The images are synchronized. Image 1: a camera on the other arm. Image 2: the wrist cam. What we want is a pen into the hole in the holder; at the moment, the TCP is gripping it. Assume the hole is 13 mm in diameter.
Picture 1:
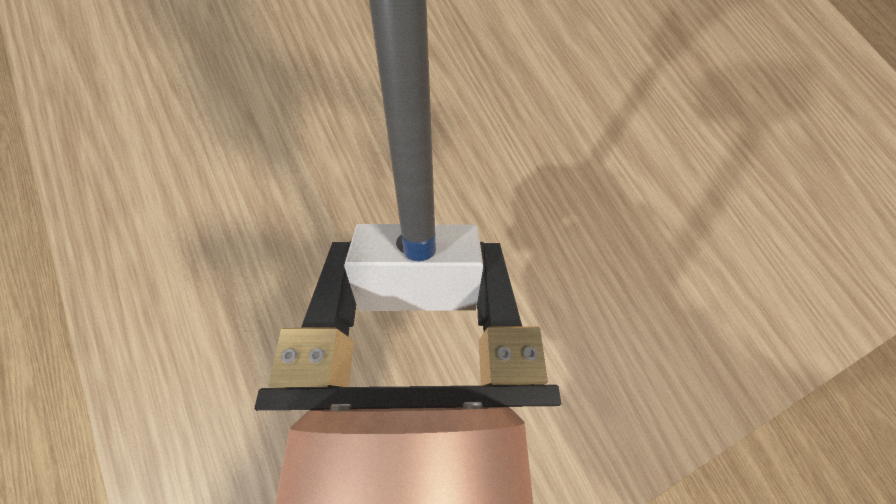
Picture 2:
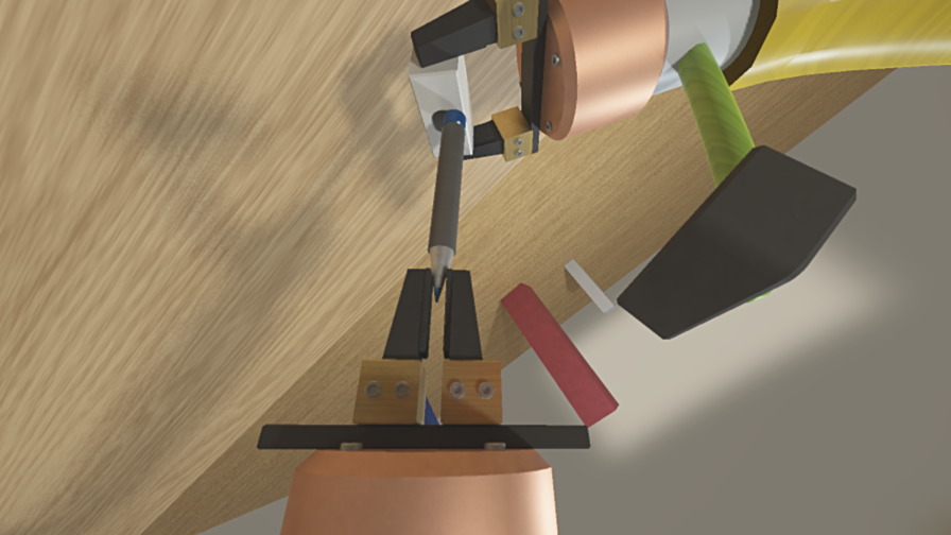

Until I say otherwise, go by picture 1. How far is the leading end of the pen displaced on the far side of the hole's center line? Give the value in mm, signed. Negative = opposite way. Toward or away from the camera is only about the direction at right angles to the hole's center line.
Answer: -6
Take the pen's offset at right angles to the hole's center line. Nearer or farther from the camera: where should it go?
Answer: farther
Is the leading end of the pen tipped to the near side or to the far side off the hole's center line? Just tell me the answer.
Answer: Near side
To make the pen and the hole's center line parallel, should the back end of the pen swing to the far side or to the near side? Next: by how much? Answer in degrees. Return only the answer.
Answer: 2 degrees to the near side
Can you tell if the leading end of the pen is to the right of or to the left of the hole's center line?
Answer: Right
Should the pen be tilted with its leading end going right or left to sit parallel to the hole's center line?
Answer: Left
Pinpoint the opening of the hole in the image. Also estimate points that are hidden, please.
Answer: (414,242)
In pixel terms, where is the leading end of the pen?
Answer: (420,252)
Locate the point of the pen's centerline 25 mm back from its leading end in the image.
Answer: (414,188)
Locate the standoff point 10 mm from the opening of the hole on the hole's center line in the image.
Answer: (412,220)
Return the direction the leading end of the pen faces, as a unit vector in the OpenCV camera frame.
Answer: [0.00, 0.73, 0.69]
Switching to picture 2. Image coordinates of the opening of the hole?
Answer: (444,121)
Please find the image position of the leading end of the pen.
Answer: (455,117)
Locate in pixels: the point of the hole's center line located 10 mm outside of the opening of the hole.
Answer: (442,136)
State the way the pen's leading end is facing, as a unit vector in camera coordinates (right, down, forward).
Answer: [0.04, -0.91, 0.41]
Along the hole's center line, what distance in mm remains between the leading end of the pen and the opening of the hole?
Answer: 1 mm
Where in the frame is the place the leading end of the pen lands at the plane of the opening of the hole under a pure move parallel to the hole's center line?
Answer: (455,116)
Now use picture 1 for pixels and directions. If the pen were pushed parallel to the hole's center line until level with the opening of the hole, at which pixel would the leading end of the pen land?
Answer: (420,253)
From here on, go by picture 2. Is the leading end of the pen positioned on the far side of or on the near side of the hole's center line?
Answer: Near side
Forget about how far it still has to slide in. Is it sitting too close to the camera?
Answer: Yes
